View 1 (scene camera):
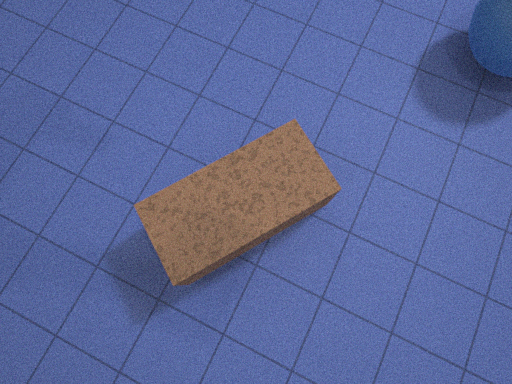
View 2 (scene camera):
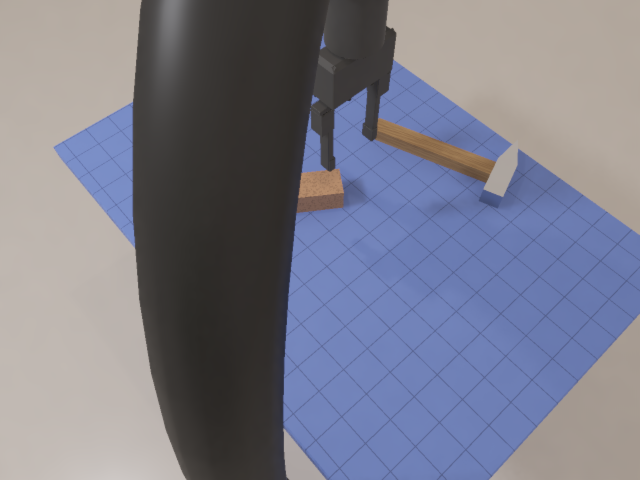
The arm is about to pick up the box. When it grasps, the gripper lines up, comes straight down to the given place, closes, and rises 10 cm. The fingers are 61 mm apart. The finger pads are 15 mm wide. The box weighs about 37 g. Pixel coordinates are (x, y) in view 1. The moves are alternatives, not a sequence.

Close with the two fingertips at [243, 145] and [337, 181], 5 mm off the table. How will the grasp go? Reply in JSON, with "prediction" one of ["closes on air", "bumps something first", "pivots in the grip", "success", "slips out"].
{"prediction": "slips out"}

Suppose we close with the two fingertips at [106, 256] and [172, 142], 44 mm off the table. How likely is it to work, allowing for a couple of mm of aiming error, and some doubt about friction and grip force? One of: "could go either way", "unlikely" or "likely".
unlikely

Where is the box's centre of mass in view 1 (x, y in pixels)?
[240, 204]

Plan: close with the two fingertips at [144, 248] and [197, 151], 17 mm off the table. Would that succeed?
No

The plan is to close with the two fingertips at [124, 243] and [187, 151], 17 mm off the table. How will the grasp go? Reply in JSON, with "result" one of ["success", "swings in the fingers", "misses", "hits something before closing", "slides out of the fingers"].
{"result": "slides out of the fingers"}

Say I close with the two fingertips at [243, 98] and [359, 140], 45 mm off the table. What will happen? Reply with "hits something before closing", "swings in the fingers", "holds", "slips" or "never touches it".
never touches it

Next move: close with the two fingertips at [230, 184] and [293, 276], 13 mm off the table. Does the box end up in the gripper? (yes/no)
no

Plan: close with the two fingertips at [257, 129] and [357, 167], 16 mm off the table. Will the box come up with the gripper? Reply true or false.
false

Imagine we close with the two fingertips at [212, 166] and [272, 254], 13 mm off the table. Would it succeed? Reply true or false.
true

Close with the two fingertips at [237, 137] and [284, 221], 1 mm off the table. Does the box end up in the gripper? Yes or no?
No
